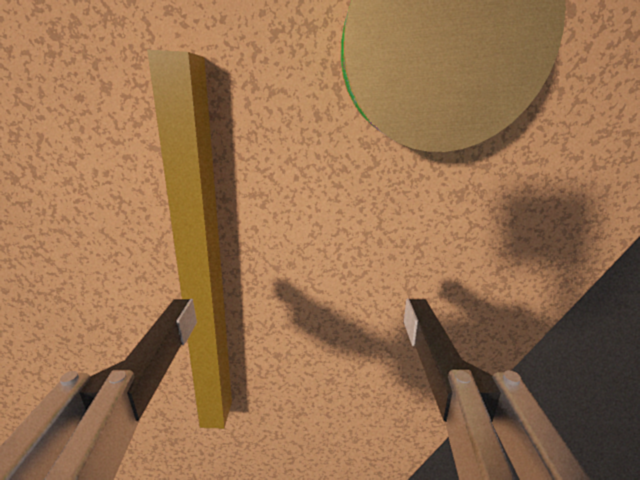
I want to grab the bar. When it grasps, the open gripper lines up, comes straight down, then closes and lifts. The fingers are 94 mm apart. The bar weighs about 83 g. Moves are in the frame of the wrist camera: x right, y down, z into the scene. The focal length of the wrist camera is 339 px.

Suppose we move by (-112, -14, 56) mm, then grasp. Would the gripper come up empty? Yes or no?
Yes
